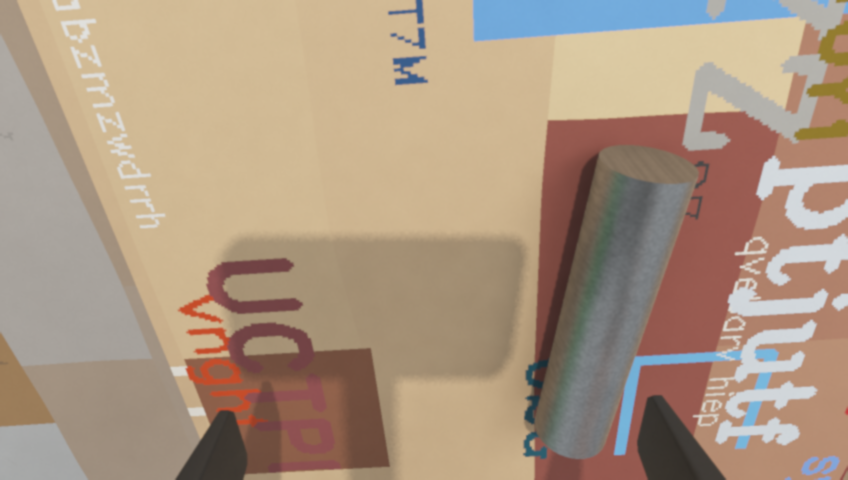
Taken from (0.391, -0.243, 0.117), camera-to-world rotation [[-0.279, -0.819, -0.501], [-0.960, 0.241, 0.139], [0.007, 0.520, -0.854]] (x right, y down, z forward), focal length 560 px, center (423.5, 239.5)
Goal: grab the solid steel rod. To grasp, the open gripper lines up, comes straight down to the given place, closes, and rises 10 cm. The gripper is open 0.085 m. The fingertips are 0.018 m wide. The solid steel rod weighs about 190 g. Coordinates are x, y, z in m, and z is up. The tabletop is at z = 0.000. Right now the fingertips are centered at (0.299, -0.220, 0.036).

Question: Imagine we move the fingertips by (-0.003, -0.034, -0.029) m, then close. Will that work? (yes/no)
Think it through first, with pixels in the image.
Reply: Open fingertips: (402, 319) and (742, 307)
Their height above the table: 0.006 m
Way in: clear.
The fingers overlap it by 0.013 m from their tips.
Width at the pads: 0.019 m
Once gripped, the pads press on it head-on.
Weight: about 190 g
Center of mass: (602, 316), 0.002 m horizontally from the middle of where it's gripped
The pads can hold that.
Answer: yes
